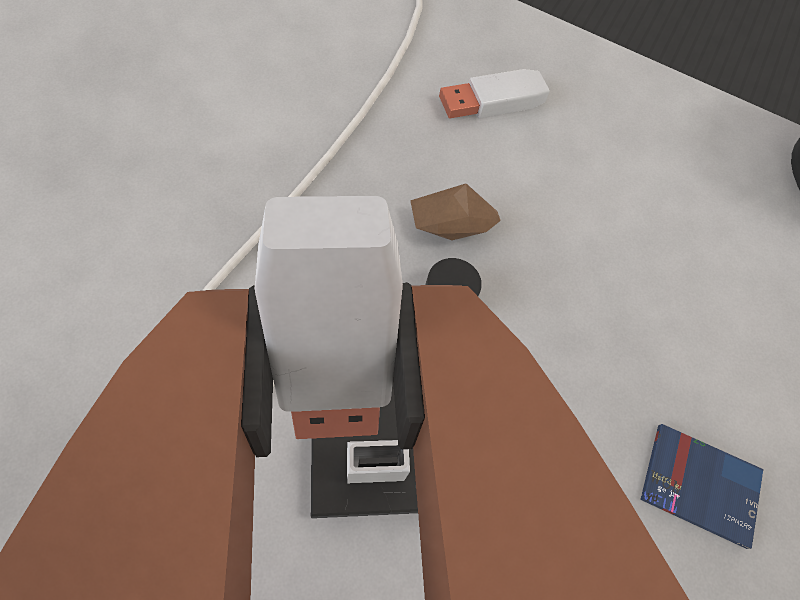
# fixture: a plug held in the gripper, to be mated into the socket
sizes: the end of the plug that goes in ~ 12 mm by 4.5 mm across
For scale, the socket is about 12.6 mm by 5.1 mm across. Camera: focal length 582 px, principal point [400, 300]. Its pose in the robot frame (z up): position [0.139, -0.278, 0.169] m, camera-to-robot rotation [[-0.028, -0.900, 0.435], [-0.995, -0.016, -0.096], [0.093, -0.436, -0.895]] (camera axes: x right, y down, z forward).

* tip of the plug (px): [336, 423]
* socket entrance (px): [378, 456]
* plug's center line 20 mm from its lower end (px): [333, 348]
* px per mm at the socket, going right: 4.0

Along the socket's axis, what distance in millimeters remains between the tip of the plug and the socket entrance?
Hard to tell from nearly end-on: about 59 to 75 mm. A look from the side would help.
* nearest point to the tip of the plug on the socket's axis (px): [402, 379]
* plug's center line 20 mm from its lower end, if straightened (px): [336, 382]
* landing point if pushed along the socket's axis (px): [337, 485]

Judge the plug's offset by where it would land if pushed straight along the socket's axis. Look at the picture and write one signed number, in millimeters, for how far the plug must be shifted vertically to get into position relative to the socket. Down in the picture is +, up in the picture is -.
-7 mm

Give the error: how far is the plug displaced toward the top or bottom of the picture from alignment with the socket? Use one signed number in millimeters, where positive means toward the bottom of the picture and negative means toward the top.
+7 mm

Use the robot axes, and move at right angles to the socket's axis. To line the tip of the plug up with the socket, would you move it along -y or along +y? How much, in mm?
10 mm -y

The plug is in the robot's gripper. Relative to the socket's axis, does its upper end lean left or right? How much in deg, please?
2 degrees left

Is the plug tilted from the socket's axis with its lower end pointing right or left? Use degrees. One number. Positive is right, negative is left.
2

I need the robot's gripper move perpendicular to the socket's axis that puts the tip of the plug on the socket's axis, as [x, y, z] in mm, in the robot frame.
[6.9, -10.0, 0.0]

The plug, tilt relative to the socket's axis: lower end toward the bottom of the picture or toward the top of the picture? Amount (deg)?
13 degrees down

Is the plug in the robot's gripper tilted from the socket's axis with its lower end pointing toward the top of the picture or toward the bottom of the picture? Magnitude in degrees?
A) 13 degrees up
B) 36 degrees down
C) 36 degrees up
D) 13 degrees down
D

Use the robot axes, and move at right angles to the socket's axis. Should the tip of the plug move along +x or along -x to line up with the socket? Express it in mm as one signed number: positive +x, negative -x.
7

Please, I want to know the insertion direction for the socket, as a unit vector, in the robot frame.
[0.00, 0.00, -1.00]
